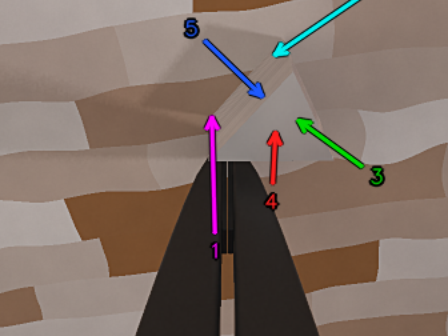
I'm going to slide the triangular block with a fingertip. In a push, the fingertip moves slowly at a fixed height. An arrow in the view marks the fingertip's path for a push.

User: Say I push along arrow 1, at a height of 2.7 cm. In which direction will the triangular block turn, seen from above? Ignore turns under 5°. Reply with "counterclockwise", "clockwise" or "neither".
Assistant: clockwise
